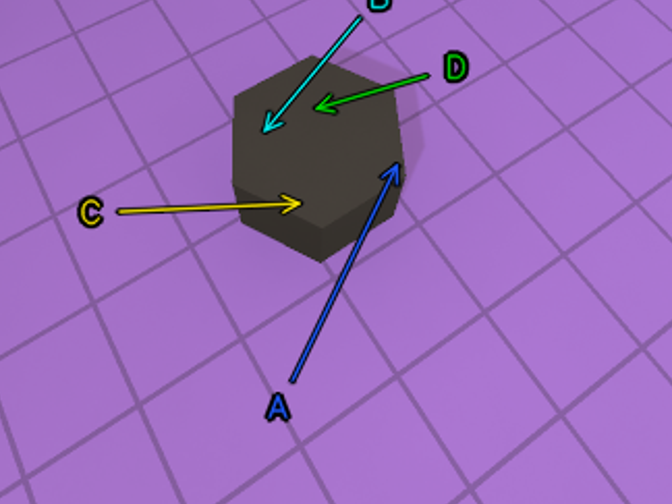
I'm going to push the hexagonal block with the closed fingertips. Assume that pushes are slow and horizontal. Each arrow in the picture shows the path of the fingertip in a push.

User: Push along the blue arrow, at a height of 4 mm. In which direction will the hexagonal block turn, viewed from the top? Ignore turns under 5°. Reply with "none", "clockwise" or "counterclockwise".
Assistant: counterclockwise
